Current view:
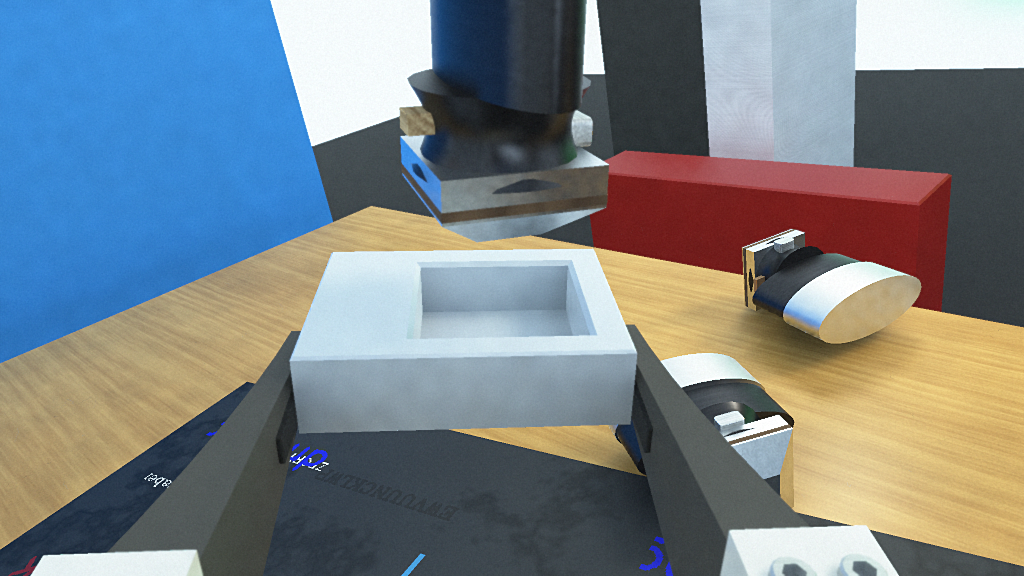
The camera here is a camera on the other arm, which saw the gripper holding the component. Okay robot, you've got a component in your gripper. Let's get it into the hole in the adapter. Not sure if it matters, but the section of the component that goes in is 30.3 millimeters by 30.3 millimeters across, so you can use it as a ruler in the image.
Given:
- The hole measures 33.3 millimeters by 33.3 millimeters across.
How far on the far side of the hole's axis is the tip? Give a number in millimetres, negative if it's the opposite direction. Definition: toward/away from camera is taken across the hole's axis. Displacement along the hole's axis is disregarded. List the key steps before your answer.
Tip at (498, 226), hole at (498, 295)
Gap along the axis ≈ 15.9 mm
Pushed straight in, it lands at (498, 300)
Its miss has a component of 5.1 px towards the camera
Scale that way ≈ 2.17 px/mm
Offset = 5.1 / 2.17 = 2.4 mm
Answer: -2.4
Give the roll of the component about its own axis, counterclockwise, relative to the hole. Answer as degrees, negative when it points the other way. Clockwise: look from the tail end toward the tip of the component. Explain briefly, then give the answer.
Across its tip, its midline runs from (467, 230) to (529, 222)
Matched to the hole, that would run from (465, 227) to (531, 226)
So it's rolled about 16° counterclockwise
Answer: +16
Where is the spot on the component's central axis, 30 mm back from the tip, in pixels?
(498, 67)
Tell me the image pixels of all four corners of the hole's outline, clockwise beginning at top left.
(420, 263), (568, 261), (591, 332), (412, 336)
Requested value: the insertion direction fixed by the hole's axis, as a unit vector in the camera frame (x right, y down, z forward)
[-0.01, 0.90, 0.43]
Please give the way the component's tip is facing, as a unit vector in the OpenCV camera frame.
[-0.01, 0.90, 0.44]
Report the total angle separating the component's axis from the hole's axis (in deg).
0 degrees
